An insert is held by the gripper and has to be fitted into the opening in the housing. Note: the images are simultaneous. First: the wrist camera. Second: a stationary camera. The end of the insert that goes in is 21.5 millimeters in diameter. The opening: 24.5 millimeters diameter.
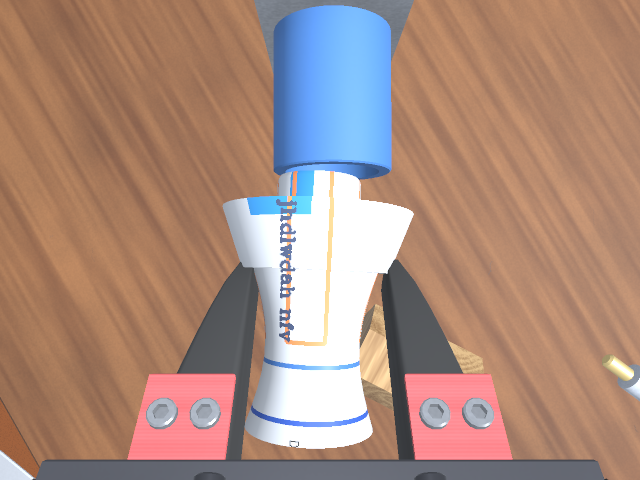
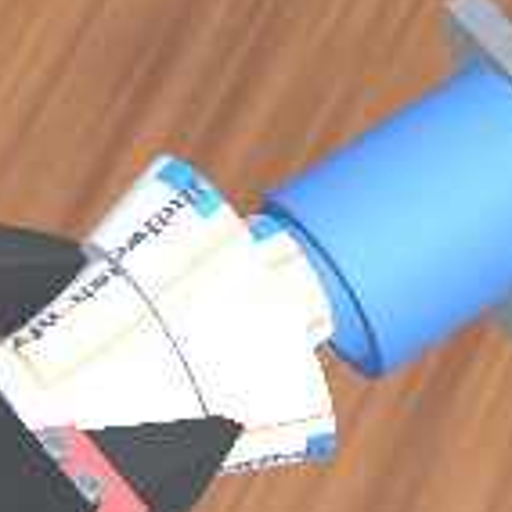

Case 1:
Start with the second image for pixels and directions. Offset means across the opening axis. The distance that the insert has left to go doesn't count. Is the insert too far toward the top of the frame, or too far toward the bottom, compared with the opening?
Too far toward the top
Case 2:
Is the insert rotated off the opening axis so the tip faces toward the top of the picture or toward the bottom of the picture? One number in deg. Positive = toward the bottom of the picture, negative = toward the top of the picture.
+4
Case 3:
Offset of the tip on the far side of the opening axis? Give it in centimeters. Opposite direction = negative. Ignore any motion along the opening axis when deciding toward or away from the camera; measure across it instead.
+0.1
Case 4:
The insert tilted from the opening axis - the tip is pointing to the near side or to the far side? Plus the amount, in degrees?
far side, 1°
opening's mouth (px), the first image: (332, 172)
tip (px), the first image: (319, 179)
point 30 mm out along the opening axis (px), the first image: (332, 287)
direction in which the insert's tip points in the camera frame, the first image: [0.04, -1.00, 0.08]
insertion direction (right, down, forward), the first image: [0.00, -1.00, 0.03]
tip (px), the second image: (293, 277)
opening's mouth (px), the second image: (319, 290)
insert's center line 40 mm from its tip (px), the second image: (45, 416)
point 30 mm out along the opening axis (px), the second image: (141, 406)
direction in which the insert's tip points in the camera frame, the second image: [0.79, -0.43, 0.44]
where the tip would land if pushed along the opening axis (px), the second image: (305, 270)
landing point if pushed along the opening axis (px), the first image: (319, 171)
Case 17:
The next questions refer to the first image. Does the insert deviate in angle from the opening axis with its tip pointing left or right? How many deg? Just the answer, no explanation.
right, 2°
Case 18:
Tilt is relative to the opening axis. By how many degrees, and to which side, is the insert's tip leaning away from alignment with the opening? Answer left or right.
2 degrees, right
